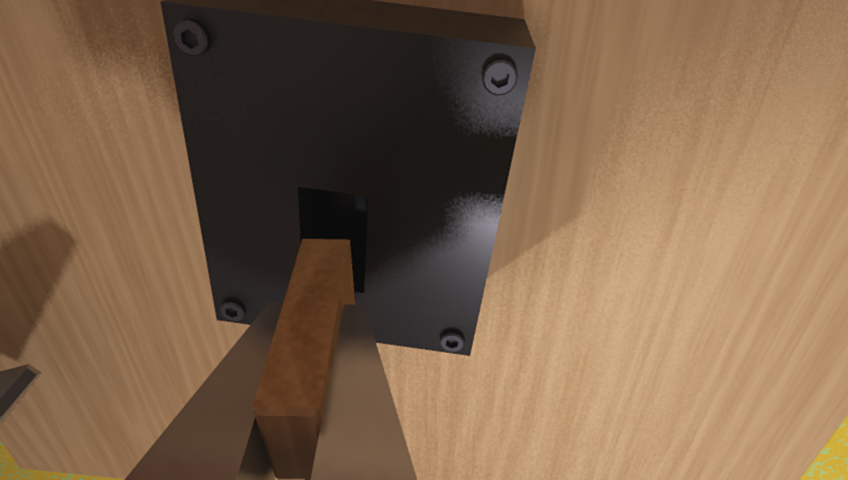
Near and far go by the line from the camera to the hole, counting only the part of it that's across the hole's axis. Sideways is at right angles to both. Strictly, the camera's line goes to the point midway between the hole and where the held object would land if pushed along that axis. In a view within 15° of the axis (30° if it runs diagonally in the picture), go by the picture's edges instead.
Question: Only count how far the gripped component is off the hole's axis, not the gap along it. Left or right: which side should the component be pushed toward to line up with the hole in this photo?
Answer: left
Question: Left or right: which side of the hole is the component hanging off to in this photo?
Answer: right
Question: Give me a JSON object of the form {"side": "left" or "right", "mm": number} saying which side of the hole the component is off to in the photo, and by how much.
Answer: {"side": "right", "mm": 2.4}
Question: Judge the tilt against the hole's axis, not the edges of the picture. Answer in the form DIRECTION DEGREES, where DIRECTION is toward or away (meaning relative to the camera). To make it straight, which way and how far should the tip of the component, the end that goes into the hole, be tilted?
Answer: away 3
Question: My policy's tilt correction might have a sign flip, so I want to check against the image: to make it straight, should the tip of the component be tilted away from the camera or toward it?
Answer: The tip should be tilted away from the camera.
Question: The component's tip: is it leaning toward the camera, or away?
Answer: toward
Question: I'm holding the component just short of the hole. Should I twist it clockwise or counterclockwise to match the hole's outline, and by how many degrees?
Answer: Clockwise, 4 degrees.
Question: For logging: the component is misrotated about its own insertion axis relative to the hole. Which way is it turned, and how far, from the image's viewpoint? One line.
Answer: counterclockwise 4 degrees
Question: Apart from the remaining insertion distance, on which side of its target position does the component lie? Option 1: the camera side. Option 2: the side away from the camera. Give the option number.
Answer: 2
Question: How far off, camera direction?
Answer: 6.1 mm too far from the camera.
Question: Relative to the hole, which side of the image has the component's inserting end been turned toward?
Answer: Left
